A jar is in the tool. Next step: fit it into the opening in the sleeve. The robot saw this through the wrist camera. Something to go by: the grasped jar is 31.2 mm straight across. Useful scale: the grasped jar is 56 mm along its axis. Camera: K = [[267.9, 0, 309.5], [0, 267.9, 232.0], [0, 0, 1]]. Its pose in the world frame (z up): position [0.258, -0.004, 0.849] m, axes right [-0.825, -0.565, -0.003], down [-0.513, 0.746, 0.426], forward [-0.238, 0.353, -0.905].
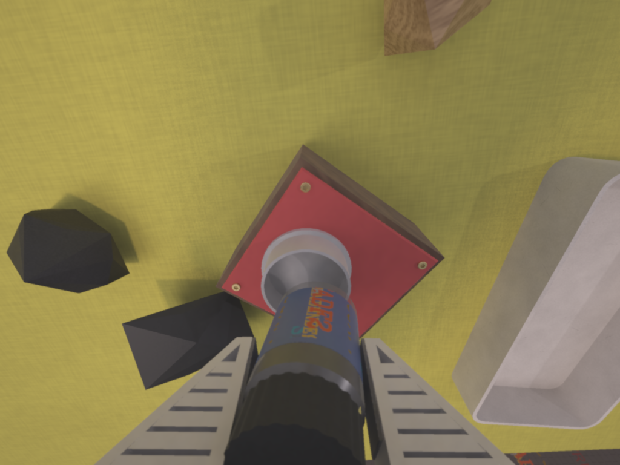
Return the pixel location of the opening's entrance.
(306,288)
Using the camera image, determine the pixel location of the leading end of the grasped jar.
(317,313)
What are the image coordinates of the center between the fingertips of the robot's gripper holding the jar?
(308,349)
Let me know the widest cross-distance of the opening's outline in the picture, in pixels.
84 px
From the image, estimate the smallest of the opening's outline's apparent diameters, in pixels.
68 px
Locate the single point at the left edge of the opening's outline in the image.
(264,288)
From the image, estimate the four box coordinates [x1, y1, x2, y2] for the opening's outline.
[264, 252, 348, 320]
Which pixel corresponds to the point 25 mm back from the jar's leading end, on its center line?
(310,361)
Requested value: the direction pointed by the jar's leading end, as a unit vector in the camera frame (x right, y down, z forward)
[0.11, -0.31, 0.94]
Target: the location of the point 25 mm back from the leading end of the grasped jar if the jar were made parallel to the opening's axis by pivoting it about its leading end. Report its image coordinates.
(319,369)
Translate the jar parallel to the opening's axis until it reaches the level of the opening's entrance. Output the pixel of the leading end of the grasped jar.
(317,303)
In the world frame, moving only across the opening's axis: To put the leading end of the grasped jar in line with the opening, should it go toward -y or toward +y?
-y
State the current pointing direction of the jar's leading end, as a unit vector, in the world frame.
[-0.16, 0.04, -0.99]
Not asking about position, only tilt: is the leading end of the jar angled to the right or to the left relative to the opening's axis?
right
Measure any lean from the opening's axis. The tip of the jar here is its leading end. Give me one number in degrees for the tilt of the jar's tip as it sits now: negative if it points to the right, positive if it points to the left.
-6°
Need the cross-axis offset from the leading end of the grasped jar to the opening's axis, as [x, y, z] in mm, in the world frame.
[7.9, -3.5, 0.0]
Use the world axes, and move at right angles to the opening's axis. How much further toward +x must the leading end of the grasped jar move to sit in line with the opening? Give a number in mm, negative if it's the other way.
8
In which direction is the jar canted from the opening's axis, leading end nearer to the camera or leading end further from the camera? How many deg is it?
further, 7°
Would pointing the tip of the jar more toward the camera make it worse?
No
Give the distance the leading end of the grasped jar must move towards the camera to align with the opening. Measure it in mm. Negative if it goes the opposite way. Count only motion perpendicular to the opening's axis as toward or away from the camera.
7
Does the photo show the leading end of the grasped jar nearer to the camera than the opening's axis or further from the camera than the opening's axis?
further
